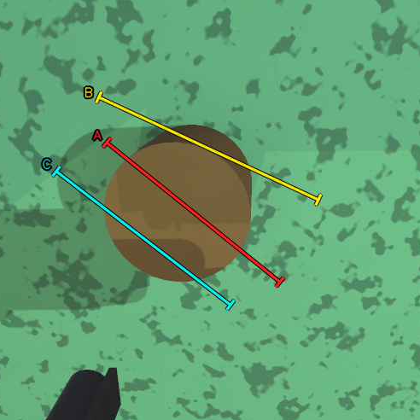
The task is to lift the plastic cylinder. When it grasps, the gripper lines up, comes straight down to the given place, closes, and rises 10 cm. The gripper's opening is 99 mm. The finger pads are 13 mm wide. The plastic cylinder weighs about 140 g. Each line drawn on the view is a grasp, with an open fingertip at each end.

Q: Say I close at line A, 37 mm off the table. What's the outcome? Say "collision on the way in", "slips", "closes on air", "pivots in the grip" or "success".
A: success
